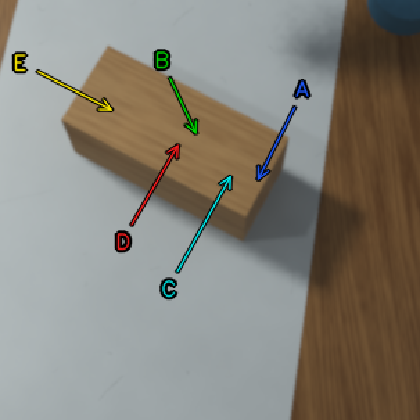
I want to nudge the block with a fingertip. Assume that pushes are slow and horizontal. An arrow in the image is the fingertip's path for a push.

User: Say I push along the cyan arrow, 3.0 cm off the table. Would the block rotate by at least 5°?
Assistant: Yes
